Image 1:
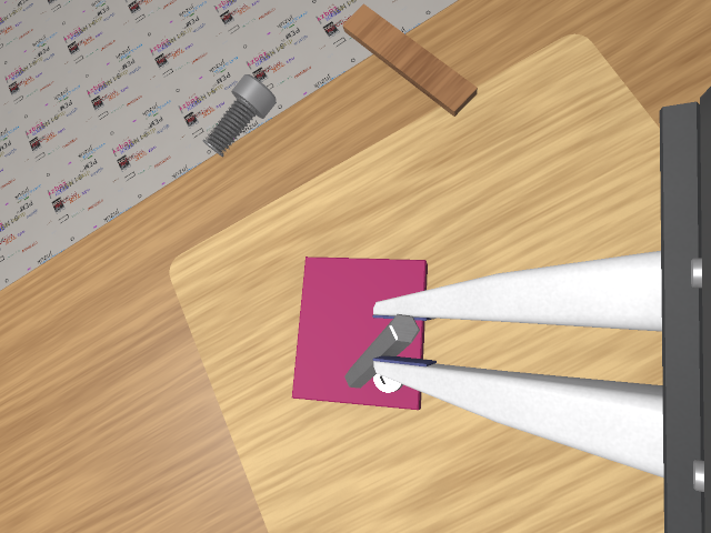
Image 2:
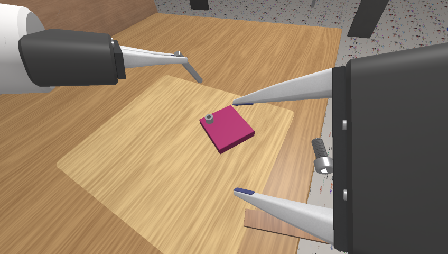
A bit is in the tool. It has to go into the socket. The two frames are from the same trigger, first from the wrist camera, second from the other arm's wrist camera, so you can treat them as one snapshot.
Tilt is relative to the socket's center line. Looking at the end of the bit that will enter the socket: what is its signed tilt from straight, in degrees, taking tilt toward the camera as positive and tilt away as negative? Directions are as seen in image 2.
-20°
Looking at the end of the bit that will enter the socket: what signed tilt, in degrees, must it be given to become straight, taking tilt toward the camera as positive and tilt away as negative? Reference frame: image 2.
20°
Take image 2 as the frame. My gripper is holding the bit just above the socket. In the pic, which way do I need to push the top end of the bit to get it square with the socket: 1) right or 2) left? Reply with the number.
1
